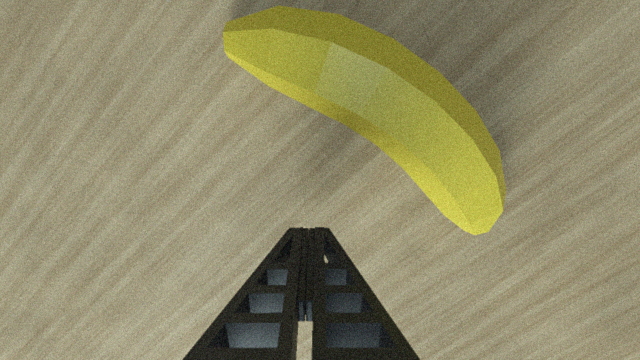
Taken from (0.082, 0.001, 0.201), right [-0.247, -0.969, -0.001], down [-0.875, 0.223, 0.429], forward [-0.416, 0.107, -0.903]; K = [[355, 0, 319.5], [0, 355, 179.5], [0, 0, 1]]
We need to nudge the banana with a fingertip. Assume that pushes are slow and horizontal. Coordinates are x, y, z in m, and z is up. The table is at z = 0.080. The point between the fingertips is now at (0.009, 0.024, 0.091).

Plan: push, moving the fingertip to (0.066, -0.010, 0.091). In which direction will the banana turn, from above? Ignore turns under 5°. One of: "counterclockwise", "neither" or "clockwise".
clockwise

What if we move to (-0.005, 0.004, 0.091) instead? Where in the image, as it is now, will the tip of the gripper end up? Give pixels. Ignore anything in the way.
(367, 255)
